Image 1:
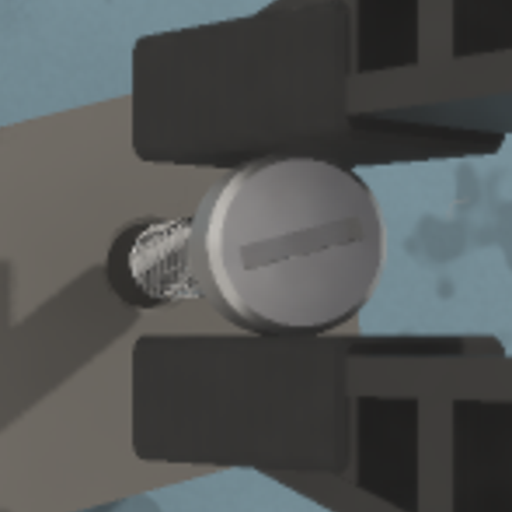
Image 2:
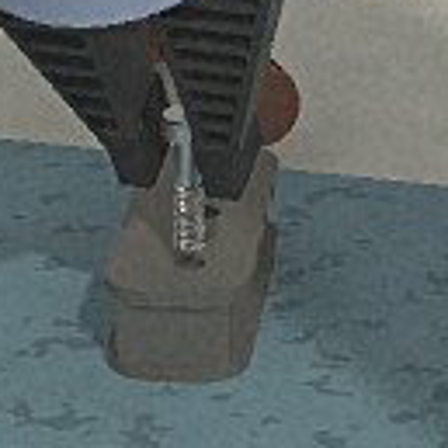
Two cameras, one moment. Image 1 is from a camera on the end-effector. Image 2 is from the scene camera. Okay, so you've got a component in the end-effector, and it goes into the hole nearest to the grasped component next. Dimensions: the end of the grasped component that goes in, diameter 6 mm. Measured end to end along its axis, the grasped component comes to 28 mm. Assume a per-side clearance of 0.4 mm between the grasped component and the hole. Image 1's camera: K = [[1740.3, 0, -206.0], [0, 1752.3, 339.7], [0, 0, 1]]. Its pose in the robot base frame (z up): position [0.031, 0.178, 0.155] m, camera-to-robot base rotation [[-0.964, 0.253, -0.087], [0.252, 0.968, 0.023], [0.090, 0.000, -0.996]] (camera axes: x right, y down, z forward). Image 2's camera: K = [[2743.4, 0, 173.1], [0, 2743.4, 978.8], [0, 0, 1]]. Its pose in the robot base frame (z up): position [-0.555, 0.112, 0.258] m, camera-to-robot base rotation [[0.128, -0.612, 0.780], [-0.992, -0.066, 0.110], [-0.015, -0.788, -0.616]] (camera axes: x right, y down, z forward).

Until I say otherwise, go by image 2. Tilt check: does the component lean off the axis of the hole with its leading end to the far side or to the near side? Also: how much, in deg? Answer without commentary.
Near side, 1 degree
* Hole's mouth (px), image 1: (149, 265)
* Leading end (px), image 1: (166, 261)
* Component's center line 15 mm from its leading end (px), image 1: (230, 252)
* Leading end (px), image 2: (189, 246)
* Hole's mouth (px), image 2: (189, 261)
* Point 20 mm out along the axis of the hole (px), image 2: (187, 170)
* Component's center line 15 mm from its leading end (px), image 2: (188, 177)
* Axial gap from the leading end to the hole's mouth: 3.6 mm
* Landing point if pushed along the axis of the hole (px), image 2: (189, 262)
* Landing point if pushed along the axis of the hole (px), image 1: (152, 263)
